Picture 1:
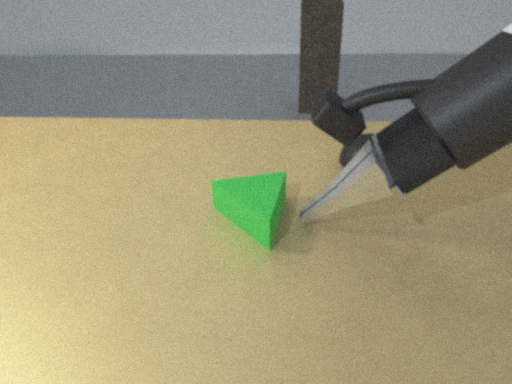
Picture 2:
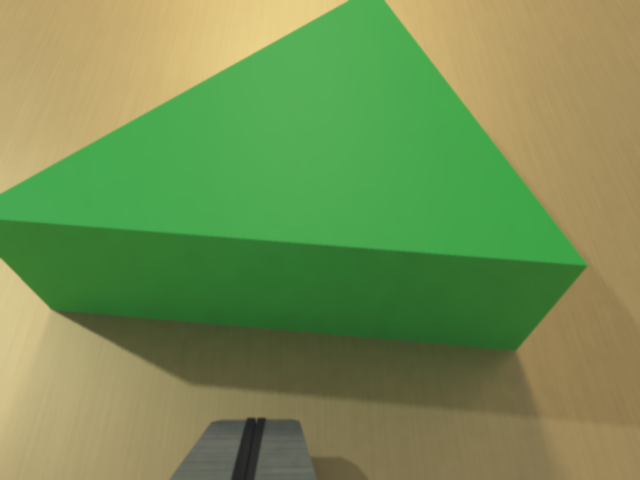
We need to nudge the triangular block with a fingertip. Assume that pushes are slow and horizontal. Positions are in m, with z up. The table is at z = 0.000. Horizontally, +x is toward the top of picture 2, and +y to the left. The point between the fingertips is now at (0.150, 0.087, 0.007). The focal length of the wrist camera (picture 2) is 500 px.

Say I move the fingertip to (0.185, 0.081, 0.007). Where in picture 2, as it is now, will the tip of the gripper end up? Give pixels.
(302, 253)

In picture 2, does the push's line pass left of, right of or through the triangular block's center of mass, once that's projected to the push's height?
Through it

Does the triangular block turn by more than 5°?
No.
